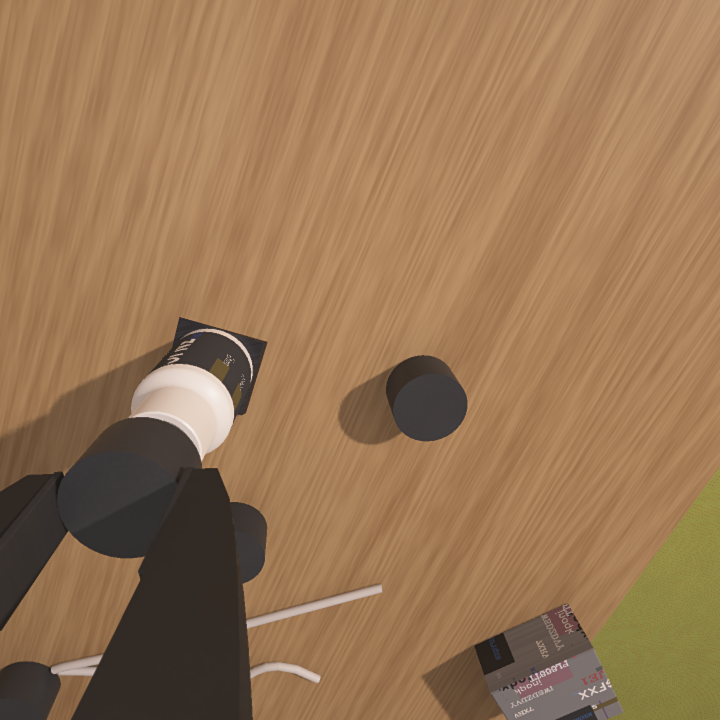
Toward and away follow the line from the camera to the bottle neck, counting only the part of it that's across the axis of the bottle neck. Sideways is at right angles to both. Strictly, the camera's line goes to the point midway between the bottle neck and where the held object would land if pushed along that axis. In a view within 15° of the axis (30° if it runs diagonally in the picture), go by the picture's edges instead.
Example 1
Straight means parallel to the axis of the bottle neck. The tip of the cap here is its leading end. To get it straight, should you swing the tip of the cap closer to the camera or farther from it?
closer
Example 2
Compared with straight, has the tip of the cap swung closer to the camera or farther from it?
farther
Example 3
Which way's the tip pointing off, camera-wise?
Away from the camera.
